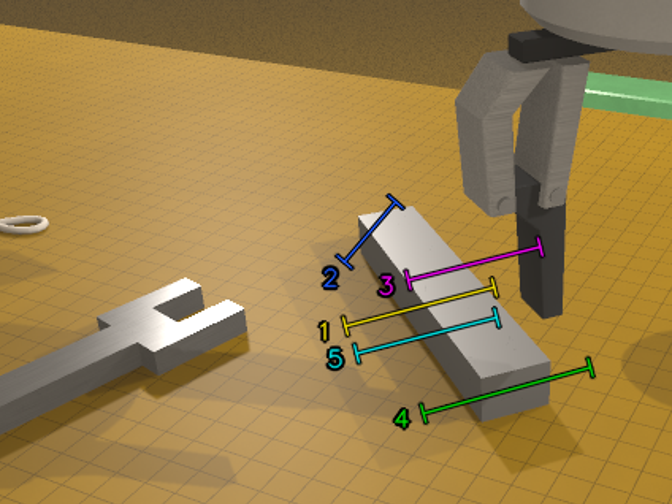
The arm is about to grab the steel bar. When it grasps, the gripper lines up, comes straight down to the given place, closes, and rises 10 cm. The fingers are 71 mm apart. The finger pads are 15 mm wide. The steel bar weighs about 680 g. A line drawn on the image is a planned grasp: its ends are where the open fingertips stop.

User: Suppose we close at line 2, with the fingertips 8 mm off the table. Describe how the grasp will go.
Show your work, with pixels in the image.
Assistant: Open fingertips: (344, 261) and (395, 201)
Way in: clear.
The fingers overlap it by 12 mm from their tips.
They only catch its edge, so the first finger pushes it aside.
Answer: A finger catches its edge, and pushes it aside.
